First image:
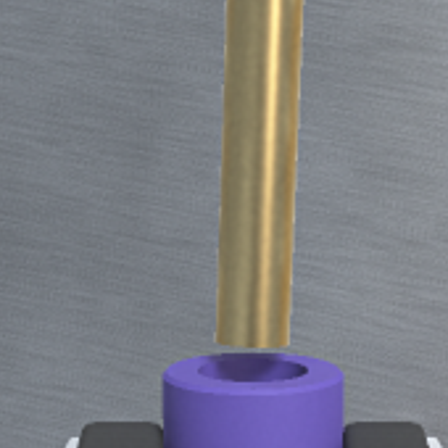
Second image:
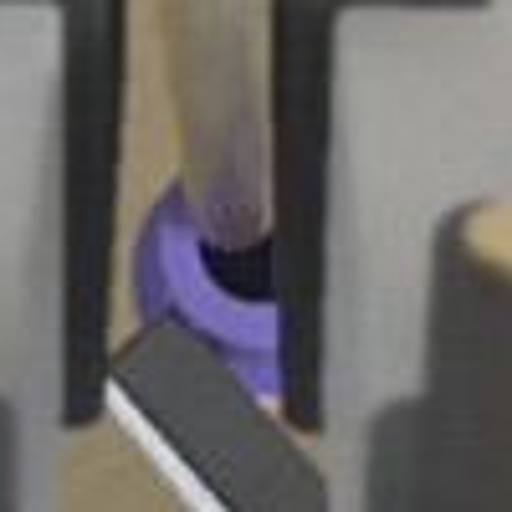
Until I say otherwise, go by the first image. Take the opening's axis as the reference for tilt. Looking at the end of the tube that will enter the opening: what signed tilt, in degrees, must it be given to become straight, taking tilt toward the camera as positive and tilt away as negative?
-5°
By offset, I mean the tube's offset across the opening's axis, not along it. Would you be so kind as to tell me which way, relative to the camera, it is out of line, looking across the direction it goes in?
Away from the camera
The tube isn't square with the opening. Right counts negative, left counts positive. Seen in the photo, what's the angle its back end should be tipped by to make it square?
2°
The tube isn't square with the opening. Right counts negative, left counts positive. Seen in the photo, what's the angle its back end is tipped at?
-2°
